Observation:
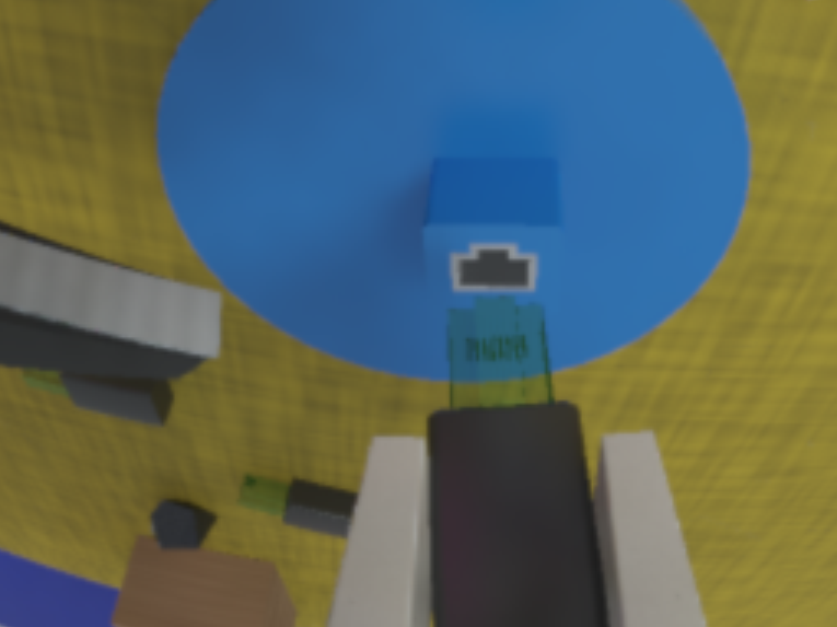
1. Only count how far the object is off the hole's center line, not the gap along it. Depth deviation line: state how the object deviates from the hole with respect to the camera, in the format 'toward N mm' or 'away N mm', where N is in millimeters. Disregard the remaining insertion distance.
toward 20.4 mm
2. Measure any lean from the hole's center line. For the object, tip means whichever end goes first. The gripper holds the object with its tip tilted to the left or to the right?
The tip is tilted to the left.
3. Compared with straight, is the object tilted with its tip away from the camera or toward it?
It's tilted with its tip toward the camera.
